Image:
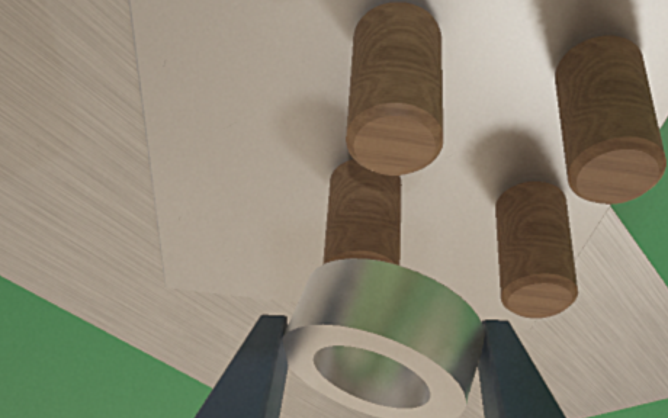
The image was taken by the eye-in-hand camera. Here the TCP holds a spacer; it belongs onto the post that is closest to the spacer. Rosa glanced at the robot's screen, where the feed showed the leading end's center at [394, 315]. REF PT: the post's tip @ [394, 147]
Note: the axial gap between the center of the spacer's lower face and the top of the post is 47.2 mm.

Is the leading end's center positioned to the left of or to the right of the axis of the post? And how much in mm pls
0.9 mm right
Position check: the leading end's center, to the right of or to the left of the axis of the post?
right
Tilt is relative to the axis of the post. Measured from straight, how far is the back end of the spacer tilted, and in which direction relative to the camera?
3.2°, away from the camera
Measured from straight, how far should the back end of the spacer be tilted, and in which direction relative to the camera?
3.2°, toward the camera
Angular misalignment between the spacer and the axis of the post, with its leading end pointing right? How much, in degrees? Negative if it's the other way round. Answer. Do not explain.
16.4
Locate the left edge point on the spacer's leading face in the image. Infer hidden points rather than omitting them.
[307, 290]
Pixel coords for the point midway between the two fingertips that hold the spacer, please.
[383, 337]
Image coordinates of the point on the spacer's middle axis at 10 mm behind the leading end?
[379, 356]
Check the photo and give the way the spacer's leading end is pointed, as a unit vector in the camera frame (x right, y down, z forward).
[0.32, -0.84, 0.44]
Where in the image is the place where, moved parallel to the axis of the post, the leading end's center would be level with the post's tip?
[398, 147]
